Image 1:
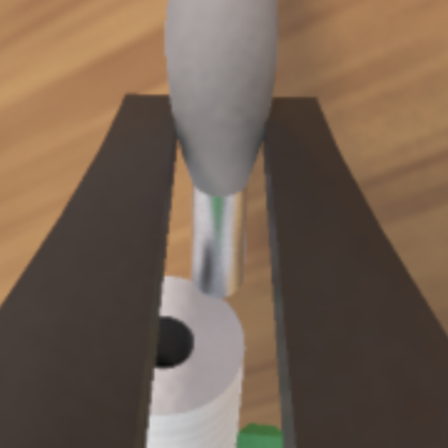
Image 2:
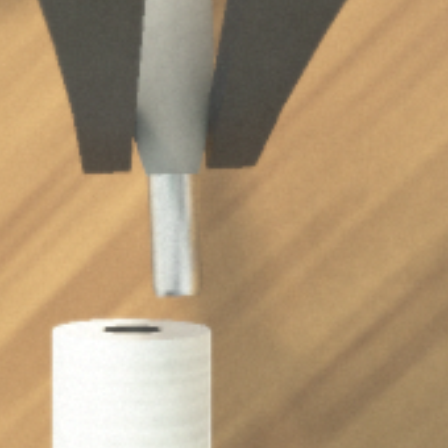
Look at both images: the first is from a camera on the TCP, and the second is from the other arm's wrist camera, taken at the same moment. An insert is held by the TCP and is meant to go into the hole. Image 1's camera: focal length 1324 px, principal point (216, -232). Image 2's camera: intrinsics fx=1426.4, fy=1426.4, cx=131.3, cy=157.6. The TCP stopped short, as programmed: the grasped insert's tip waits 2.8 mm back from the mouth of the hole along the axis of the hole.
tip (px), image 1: (217, 281)
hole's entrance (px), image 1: (163, 341)
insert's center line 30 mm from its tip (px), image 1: (222, 16)
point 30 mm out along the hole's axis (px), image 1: (174, 99)
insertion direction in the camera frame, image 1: [-0.05, 0.88, 0.46]
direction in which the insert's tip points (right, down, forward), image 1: [-0.01, 0.93, 0.37]
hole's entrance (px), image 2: (131, 329)
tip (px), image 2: (177, 295)
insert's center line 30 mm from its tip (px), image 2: (164, 7)
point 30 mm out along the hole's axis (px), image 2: (131, 25)
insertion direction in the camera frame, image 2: [0.00, 1.00, 0.02]
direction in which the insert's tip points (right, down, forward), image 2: [0.04, 1.00, -0.09]
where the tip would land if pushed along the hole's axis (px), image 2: (177, 322)
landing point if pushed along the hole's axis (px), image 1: (216, 300)
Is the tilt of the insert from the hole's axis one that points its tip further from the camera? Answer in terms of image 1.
no
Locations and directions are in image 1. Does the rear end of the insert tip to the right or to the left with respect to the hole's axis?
left
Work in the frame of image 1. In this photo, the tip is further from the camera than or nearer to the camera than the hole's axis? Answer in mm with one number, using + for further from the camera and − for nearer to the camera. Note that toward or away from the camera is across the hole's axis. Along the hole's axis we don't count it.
5.1
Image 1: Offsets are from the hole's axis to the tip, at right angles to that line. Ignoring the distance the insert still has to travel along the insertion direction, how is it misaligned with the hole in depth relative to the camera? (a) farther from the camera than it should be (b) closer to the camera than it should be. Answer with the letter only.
a
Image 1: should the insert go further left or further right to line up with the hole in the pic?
further left
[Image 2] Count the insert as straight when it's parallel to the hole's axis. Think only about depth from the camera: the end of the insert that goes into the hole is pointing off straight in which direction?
Toward the camera
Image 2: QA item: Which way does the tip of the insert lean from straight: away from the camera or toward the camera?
The tip leans 6° toward the camera.
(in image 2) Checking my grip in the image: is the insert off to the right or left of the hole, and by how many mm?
Right, 4.7 mm
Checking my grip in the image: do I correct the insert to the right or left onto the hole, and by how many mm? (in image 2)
Left, 4.7 mm
